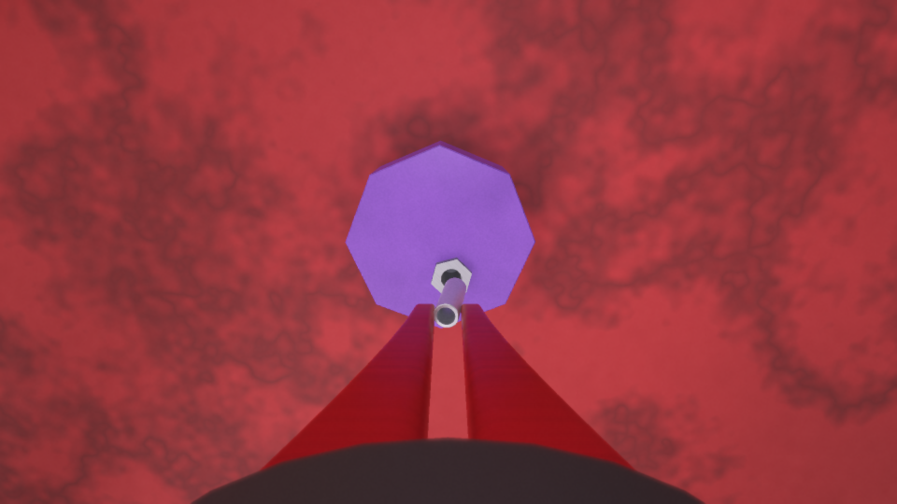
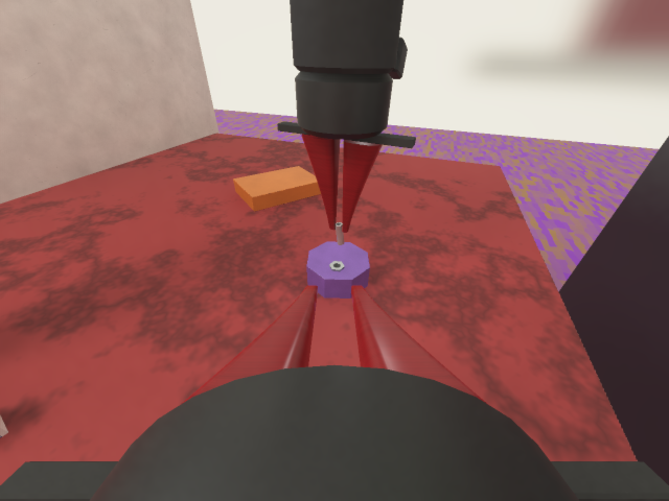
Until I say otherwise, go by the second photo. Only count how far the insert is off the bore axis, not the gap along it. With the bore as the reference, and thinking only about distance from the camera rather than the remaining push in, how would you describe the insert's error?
Further from the camera than the target
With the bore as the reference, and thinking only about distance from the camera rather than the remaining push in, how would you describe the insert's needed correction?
Closer to the camera
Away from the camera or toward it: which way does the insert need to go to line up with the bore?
toward
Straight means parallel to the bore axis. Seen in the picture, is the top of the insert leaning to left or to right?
left
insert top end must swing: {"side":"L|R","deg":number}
{"side":"R","deg":7}
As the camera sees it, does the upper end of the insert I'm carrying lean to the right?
No
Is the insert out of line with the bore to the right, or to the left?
right
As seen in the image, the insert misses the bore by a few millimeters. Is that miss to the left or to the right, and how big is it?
To the right, 3.2 mm
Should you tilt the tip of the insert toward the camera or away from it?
away
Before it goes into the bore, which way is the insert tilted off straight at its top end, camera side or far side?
Far side
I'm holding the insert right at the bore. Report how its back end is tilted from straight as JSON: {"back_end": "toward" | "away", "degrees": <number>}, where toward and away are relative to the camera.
{"back_end": "away", "degrees": 3}
